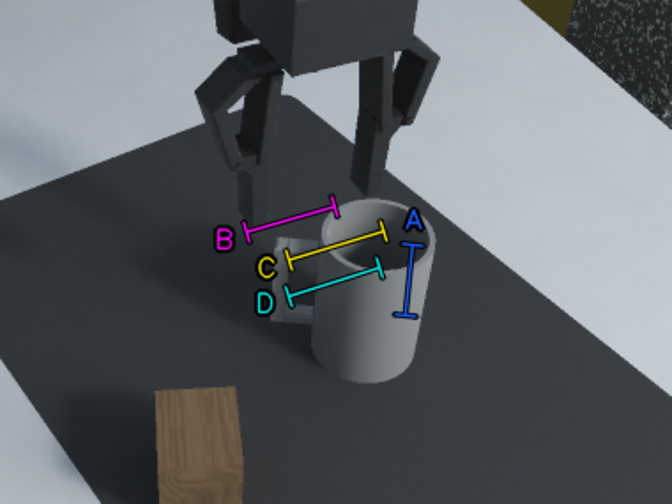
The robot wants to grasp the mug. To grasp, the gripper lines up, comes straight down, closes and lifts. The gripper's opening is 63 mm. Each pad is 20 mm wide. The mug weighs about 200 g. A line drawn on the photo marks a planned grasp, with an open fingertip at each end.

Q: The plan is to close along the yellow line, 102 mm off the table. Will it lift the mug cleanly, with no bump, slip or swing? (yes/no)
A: no
